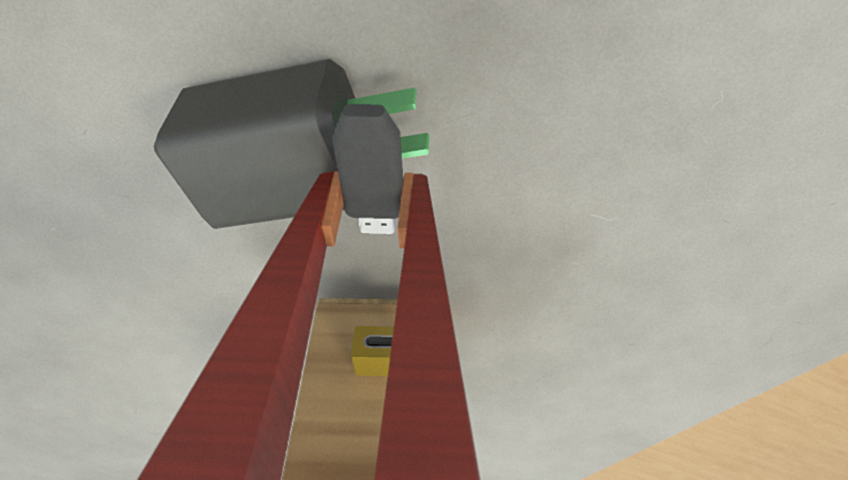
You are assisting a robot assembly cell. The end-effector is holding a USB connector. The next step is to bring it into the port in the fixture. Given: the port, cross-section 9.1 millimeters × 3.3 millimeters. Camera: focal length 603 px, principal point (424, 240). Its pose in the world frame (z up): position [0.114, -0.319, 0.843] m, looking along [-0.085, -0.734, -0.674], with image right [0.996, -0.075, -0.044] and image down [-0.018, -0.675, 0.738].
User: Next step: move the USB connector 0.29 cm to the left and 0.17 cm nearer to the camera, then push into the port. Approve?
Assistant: Yes. It's already straight, so go ahead.

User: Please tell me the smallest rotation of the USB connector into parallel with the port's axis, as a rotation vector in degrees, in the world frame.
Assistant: [0, 0, 0]

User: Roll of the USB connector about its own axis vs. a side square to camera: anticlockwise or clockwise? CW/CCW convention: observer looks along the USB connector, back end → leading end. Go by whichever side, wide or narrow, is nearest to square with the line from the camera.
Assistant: Clockwise

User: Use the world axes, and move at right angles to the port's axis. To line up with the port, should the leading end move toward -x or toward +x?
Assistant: -x

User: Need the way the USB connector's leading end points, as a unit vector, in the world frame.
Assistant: [-0.05, -1.00, 0.00]

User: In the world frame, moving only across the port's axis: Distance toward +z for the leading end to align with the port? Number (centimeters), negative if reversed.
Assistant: +0.23
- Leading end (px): (377, 230)
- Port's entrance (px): (381, 341)
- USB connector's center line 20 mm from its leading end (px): (369, 164)
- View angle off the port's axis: 33°
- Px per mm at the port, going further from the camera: 3.0
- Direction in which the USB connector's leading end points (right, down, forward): [0.02, 0.68, 0.74]
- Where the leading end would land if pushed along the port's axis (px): (390, 335)
